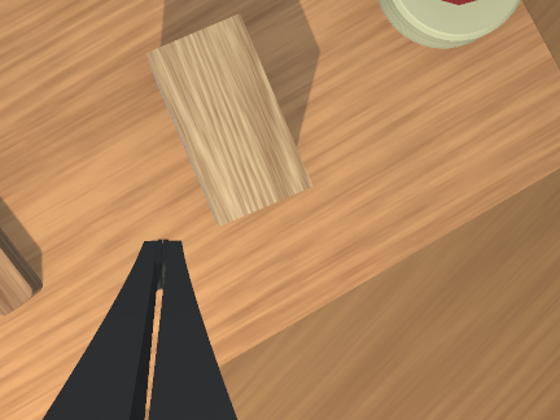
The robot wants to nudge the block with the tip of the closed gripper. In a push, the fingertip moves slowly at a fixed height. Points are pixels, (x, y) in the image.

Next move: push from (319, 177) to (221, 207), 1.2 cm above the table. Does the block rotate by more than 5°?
Yes.
